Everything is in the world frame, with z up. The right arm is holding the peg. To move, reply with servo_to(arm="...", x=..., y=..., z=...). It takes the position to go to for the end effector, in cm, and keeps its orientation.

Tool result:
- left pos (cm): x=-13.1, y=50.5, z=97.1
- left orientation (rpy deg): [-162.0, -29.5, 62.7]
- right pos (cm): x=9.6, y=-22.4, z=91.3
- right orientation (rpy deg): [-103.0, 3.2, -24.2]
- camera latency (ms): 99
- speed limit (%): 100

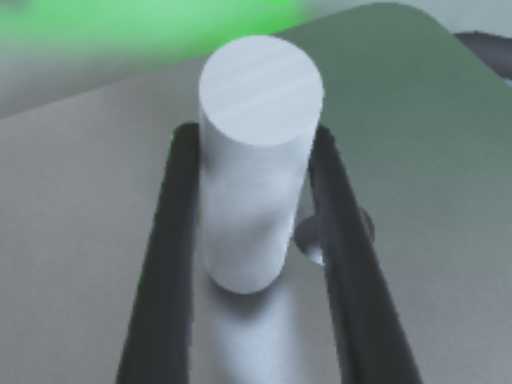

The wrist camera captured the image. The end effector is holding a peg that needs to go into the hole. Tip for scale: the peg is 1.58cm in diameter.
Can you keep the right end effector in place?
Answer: servo_to(arm="right", x=9.6, y=-22.4, z=91.3)
